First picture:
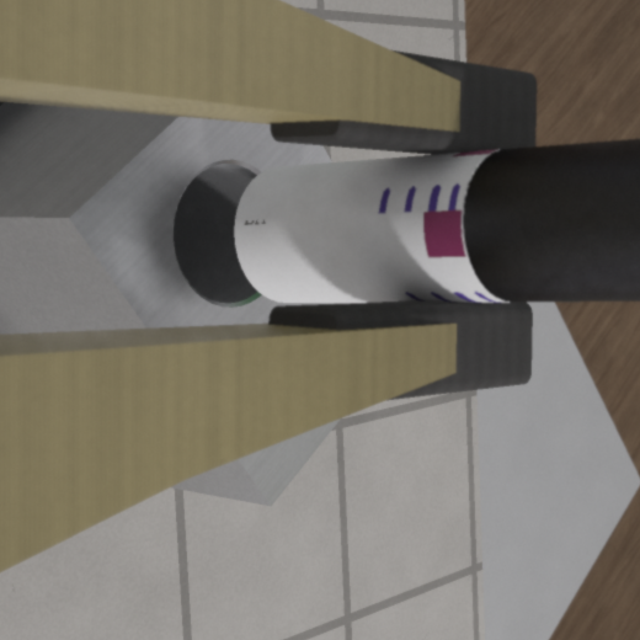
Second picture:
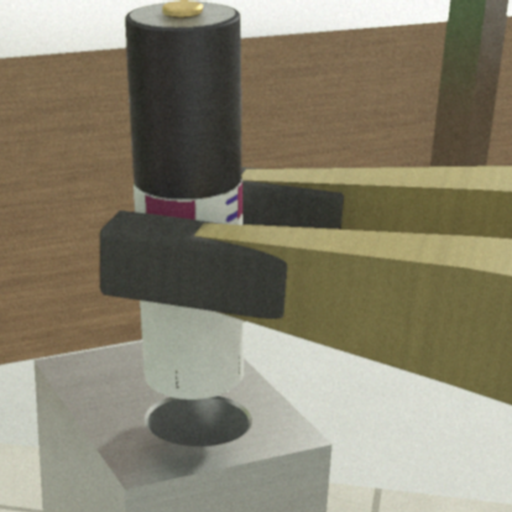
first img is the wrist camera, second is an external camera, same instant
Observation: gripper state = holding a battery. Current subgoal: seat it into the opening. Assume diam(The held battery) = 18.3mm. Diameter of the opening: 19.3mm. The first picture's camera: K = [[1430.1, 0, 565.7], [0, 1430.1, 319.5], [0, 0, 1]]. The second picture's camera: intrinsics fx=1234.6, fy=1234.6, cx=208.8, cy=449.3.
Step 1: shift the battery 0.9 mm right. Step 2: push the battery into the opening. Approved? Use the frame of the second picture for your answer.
Not yet. Tilt the battery's rear end 2° right and 2° farther from the camera, pivoting on its tip. Then make that move, and slide it straight in.
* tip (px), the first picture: (283, 234)
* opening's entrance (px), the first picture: (232, 233)
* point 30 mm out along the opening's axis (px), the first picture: (393, 237)
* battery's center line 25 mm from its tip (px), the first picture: (427, 229)
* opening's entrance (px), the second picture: (198, 419)
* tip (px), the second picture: (194, 375)
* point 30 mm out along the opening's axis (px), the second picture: (201, 270)
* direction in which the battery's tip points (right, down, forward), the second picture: [0.02, 0.84, 0.55]
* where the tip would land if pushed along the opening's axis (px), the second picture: (193, 418)
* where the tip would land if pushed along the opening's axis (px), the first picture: (237, 233)

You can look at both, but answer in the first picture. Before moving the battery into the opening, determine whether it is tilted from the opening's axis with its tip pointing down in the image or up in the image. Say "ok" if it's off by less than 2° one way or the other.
down
